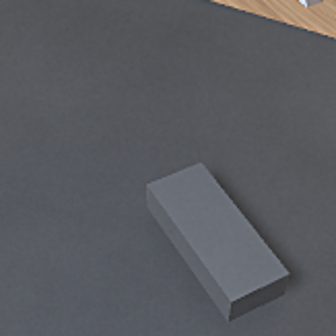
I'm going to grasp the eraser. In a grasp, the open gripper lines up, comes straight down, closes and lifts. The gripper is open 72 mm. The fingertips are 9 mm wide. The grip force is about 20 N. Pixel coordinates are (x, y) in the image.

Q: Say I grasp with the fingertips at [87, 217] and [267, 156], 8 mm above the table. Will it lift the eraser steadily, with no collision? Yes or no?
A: Yes
